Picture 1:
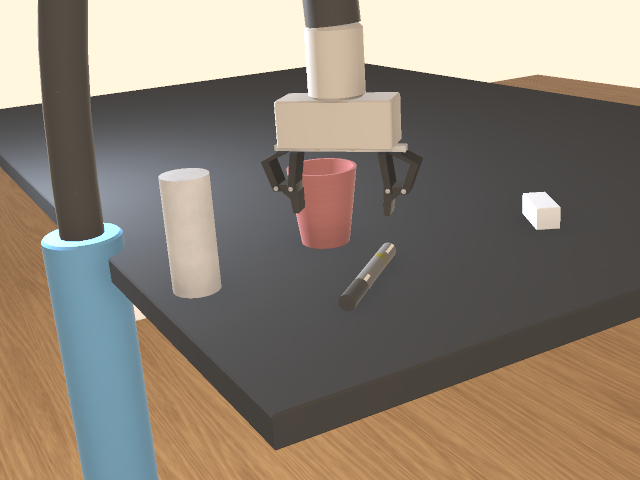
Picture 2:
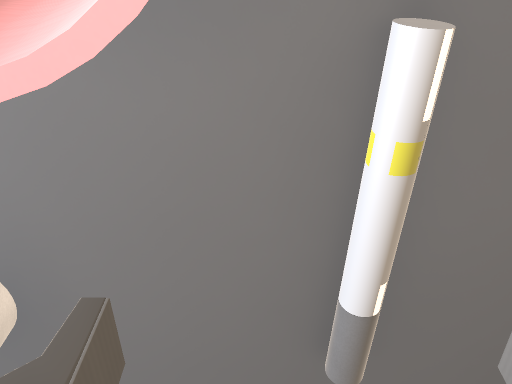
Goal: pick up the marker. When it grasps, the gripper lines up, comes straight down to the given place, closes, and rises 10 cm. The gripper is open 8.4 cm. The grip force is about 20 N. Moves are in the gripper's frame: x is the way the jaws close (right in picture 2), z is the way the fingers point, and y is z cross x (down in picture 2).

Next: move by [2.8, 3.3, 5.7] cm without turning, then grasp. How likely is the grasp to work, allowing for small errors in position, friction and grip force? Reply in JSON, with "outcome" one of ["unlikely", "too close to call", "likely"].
{"outcome": "too close to call"}
